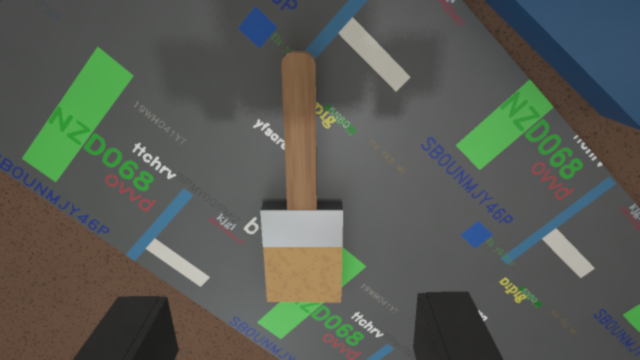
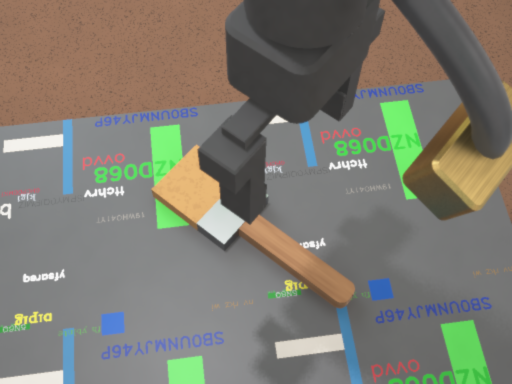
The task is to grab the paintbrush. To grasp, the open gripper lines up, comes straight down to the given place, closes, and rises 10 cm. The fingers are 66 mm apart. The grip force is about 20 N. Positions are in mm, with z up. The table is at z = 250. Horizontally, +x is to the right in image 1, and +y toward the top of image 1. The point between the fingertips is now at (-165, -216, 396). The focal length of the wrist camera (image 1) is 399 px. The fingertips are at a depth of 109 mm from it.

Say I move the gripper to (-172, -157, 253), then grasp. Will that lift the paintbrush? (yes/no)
yes

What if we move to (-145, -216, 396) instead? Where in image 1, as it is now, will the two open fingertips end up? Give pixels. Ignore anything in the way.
(243, 325) and (486, 322)

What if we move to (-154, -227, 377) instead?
(230, 309) and (432, 307)
